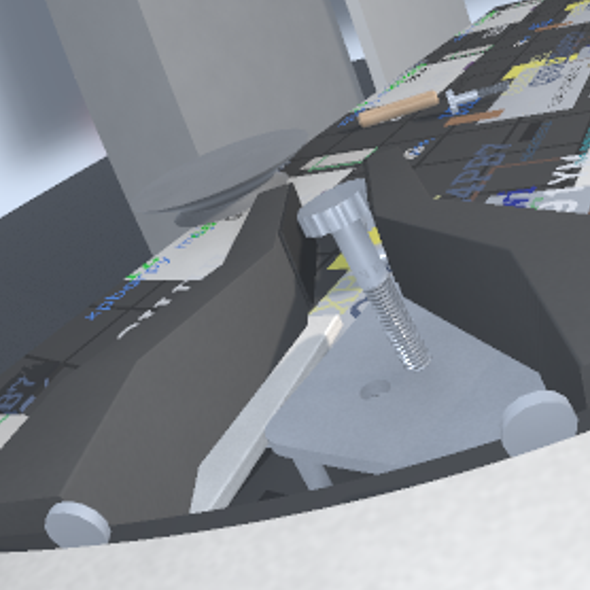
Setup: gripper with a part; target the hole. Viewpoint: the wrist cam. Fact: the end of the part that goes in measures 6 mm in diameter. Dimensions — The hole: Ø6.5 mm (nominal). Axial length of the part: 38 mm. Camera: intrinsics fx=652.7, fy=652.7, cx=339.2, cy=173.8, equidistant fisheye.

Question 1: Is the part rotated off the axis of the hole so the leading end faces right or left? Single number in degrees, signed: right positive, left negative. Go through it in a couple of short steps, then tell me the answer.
Leading end at (418, 363)
30 mm back along its center line: (350, 234)
If it were straight, that would be at (370, 230)
The difference has a component of 20.2 px left
At about 5.6 px/mm, that's 20.2 / 5.6 = 3.6 mm
Its back end leans asin(3.6 / 30) = 7° that way, so its leading end points right
Final answer: +7

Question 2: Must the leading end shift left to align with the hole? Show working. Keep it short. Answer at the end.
Leading end at (418, 363), hole at (375, 389)
Gap along the axis ≈ 2.9 mm
Pushed straight in, it lands at (422, 374)
Its miss has a component of 49.5 px right
Scale that way ≈ 5.05 px/mm
Offset = 49.5 / 5.05 = 9.8 mm
Final answer: yes

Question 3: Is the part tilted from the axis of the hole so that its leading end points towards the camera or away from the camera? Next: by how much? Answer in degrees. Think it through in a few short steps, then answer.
Leading end at (418, 363)
30 mm back along its center line: (350, 234)
If it were straight, that would be at (370, 230)
The difference has a component of 5.7 px away from the camera
At about 2.09 px/mm, that's 5.7 / 2.09 = 2.7 mm
Its back end leans asin(2.7 / 30) = 5° that way, so its leading end points towards the camera
Final answer: towards, 5°
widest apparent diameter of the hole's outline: 32 px
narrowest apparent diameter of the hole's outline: 18 px
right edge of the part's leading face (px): (431, 356)
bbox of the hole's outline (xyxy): [359, 379, 390, 400]
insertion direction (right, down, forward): [0.33, 0.90, 0.28]
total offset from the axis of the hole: 9.9 mm
